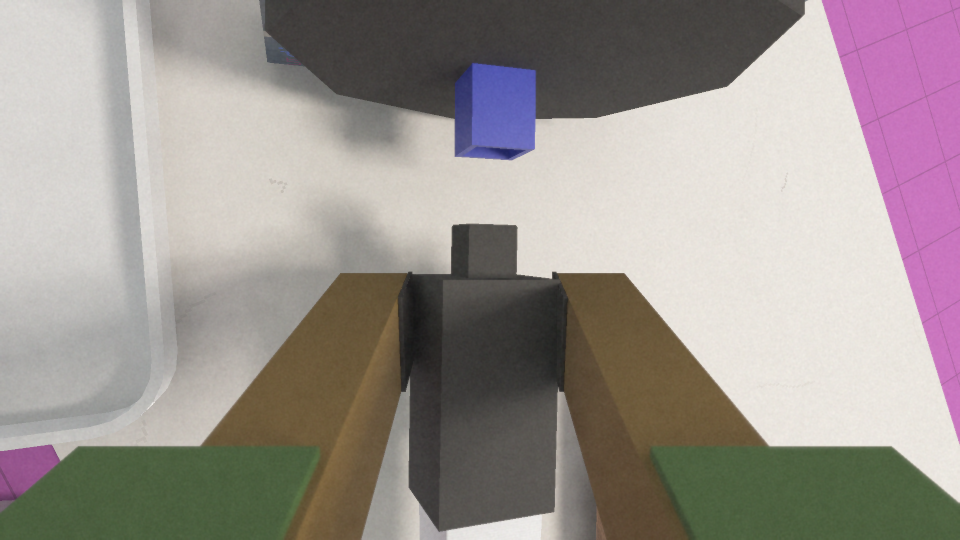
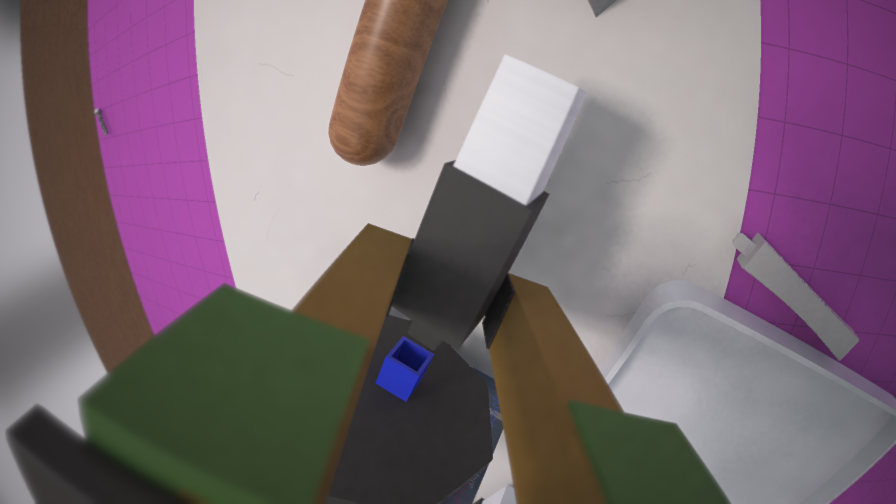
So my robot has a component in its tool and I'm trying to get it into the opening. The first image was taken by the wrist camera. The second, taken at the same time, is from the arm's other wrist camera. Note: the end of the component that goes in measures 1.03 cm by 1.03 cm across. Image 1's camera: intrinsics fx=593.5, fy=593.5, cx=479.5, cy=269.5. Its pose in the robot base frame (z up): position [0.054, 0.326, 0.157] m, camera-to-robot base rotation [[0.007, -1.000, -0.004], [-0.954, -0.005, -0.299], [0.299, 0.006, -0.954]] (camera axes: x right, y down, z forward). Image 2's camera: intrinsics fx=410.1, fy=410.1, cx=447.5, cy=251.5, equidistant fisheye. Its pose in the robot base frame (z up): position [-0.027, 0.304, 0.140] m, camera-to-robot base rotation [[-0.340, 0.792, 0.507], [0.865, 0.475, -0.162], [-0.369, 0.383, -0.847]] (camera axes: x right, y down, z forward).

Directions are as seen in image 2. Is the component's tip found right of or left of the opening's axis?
Right
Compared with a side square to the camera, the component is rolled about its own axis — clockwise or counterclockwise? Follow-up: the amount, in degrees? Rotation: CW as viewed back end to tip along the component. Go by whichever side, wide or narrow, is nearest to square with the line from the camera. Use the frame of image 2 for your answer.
Clockwise, 12°
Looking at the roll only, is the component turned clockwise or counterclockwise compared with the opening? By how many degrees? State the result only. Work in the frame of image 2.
Clockwise, 5°
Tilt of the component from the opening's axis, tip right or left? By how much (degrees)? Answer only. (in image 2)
0°
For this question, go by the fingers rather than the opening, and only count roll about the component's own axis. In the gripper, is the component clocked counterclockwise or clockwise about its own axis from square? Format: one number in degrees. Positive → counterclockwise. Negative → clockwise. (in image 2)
-22
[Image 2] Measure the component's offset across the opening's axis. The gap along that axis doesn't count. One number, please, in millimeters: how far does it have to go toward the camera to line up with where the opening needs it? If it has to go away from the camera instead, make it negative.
-3.3 mm
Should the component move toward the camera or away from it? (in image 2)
away
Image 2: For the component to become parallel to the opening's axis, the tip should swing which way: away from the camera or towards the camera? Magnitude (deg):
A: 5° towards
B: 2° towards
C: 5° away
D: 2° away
D
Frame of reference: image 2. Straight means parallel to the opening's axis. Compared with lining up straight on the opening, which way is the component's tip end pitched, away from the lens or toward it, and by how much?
Toward the lens, 2°
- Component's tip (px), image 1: (483, 224)
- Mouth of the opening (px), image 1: (493, 153)
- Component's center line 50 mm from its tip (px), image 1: (478, 467)
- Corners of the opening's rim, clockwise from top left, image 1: (462, 156), (476, 146), (526, 150), (508, 159)
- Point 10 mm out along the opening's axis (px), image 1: (493, 201)
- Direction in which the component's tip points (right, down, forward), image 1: [0.02, -1.00, -0.04]
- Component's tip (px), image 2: (427, 335)
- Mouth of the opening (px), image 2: (410, 355)
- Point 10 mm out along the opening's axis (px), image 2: (419, 336)
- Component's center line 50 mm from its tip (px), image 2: (490, 201)
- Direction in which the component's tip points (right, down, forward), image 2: [-0.36, 0.81, 0.47]
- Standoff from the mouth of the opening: 15.2 mm
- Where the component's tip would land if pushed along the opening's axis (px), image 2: (414, 364)
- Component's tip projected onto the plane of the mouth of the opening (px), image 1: (484, 149)
